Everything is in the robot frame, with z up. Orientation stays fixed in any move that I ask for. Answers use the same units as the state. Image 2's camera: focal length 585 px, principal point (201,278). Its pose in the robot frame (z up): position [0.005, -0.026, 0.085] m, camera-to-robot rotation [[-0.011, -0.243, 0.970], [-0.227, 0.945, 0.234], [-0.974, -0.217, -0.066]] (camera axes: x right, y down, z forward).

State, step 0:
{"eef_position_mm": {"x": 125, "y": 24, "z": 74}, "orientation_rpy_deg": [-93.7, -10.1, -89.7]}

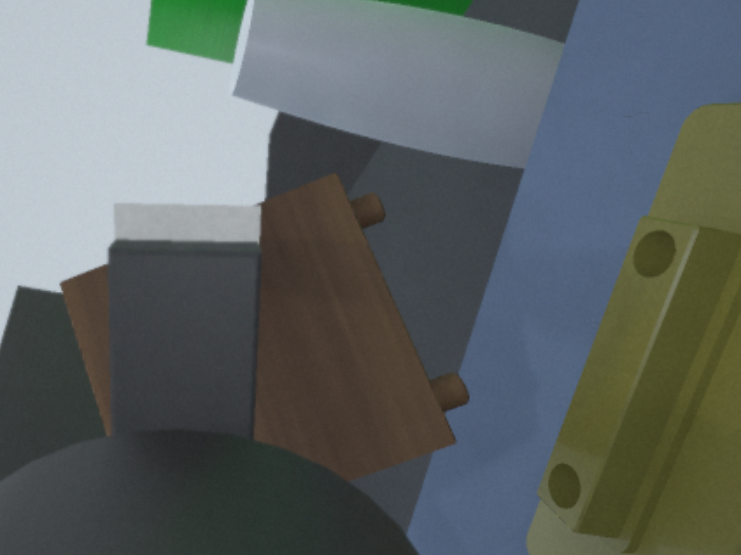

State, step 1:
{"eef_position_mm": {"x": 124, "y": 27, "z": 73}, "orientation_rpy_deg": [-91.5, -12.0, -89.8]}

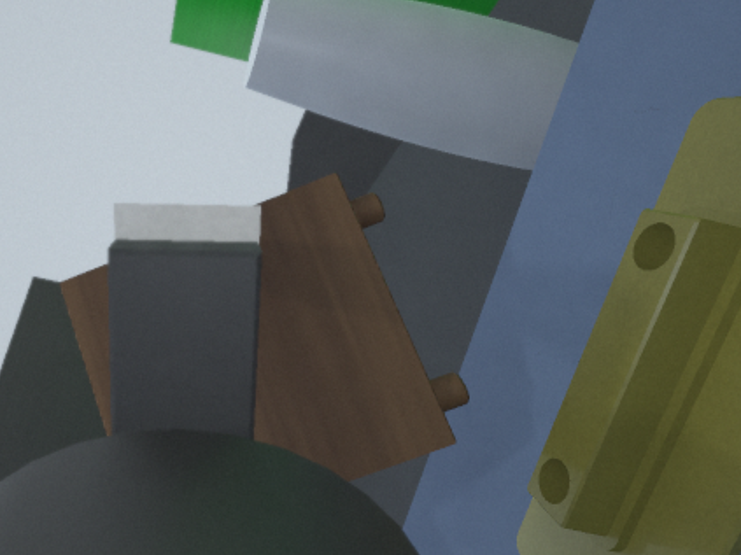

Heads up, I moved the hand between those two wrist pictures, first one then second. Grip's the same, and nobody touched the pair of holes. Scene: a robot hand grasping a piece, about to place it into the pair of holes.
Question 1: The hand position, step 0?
{"x": 125, "y": 24, "z": 74}
